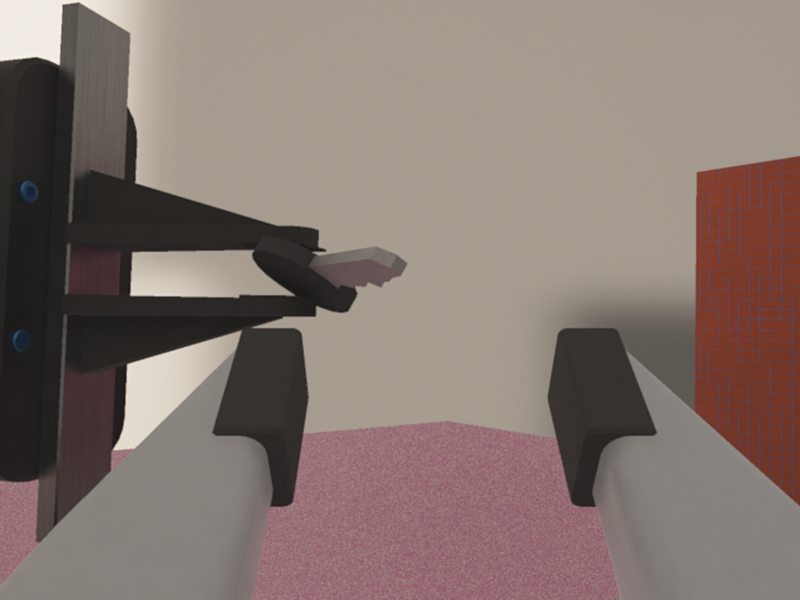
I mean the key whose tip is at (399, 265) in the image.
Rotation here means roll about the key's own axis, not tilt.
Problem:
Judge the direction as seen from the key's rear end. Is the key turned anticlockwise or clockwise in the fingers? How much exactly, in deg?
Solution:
Anticlockwise, 31°
